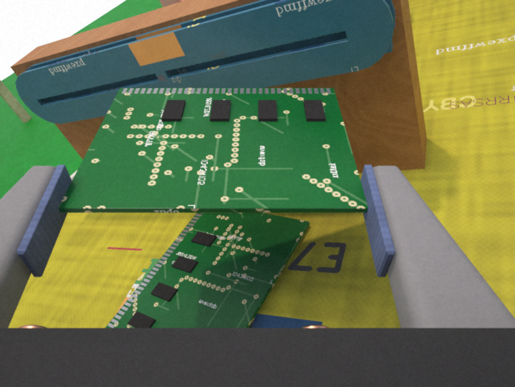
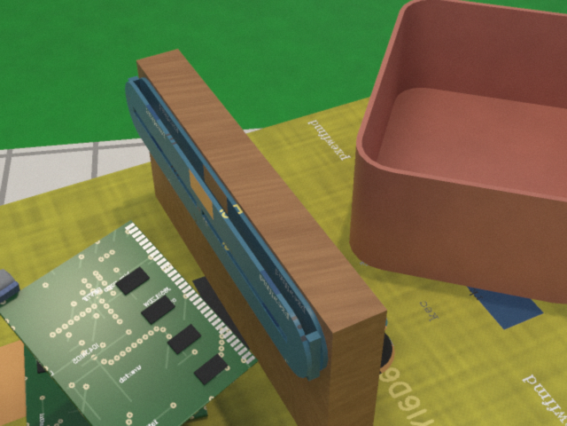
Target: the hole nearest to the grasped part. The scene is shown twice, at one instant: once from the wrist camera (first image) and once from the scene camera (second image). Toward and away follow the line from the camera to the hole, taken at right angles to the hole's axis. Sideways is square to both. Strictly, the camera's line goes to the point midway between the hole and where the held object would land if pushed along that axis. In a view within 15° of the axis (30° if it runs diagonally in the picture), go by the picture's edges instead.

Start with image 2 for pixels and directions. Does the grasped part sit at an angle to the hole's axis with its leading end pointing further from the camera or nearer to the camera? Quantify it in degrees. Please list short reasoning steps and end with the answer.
If it were straight, the grasped part would be seen about 78° from end-on
It's seen about 67° from end-on
Its rear end leans 78 - 67 = 11° nearer to the camera, so its leading end points further from the camera
Answer: 11° further
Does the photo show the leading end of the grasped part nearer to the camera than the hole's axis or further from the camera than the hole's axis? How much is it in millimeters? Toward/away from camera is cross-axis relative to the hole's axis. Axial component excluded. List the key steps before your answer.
Image 2: leading end at (192, 289), hole at (241, 271)
Image 1: leading end at (227, 89), hole at (246, 57)
Let g be the gap along the axis, d the offset away from image 2's camera, and s the offset downward in image 2
s ≈ -0.2 mm
In image 2 it looks 18.4 mm out along the axis: 0.96 g + 0.27 d = 18.4
In image 1 it looks 12.0 mm out along the axis: 0.57 g + 0.81 d - 0.15 s = 12.0
Solving: g = 18.7 mm, d = 1.6 mm
Answer: 1.6 mm further
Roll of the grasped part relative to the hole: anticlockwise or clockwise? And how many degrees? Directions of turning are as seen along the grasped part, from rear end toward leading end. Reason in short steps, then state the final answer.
Across its leading end, its midline runs from (133, 223) to (255, 358)
Matched to the hole, that would run from (133, 243) to (258, 340)
So it's rolled about 21° clockwise
Answer: 21° clockwise
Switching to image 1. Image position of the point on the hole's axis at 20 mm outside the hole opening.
(227, 88)
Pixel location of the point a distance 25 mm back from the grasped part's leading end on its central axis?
(222, 131)
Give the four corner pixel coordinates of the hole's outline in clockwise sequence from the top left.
(165, 71), (345, 31), (347, 40), (168, 78)
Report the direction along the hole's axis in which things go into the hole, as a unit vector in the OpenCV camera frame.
[0.30, -0.70, 0.65]
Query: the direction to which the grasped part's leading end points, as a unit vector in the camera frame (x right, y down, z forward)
[0.00, -0.66, 0.75]
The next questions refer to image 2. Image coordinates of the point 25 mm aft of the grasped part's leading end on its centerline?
(138, 328)
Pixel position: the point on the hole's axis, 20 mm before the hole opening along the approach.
(190, 290)
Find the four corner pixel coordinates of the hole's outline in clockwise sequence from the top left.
(201, 209), (286, 337), (286, 342), (201, 215)
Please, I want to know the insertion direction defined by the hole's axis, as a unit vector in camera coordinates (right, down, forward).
[0.89, -0.32, 0.34]
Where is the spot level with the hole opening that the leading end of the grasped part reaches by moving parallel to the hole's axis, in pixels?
(239, 271)
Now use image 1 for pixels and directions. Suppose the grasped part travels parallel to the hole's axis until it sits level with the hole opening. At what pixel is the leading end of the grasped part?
(244, 61)
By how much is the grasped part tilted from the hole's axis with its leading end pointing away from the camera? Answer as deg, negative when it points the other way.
+14
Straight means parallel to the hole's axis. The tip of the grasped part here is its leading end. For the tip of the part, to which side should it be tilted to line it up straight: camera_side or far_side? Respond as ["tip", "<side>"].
["tip", "camera_side"]
